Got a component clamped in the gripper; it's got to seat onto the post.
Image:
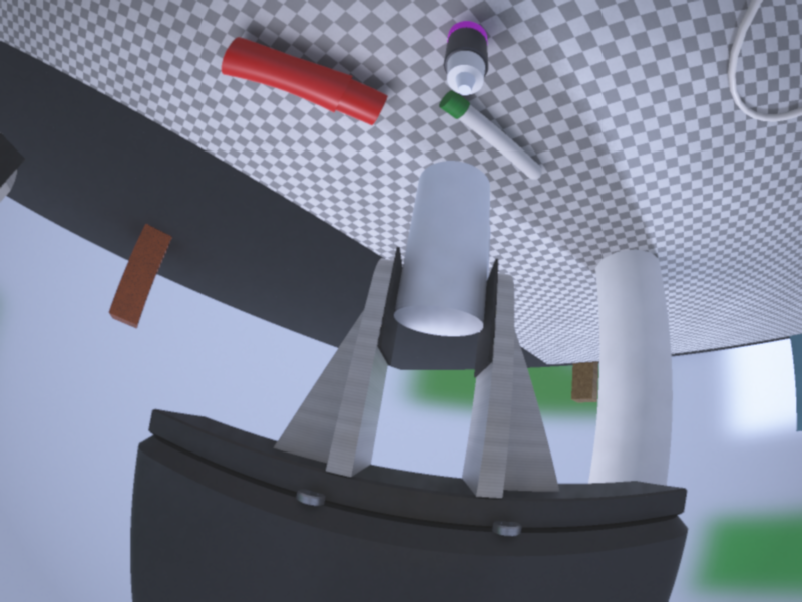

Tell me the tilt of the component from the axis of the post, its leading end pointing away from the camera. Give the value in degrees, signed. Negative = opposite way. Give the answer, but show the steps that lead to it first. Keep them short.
If it were straight, the component would be seen about 48° from end-on
It's seen about 48° from end-on
Its tail end leans 48 - 48 = 0°
Answer: 0
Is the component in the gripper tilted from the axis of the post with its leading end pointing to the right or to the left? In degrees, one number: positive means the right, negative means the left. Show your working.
Leading end at (454, 185)
30 mm back along its center line: (443, 282)
If it were straight, that would be at (443, 282)
The difference has a component of 0.0 px to the left
At about 4.32 px/mm, that's 0.0 / 4.32 = 0.0 mm
Its tail end leans asin(0.0 / 30) = 0° that way
Answer: 0
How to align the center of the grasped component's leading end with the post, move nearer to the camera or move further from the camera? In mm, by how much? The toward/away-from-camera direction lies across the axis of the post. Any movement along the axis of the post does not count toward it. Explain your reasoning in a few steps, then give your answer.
Leading end at (454, 185), post at (464, 90)
Gap along the axis ≈ 48.7 mm
Pushed straight on, it lands at (462, 93)
Its miss has a component of 3.1 px further from the camera
Scale that way ≈ 2.16 px/mm
Offset = 3.1 / 2.16 = 1.4 mm
Answer: 1.4 mm nearer
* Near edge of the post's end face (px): (465, 85)
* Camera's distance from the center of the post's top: 13.0 cm
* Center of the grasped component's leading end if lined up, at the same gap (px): (457, 182)
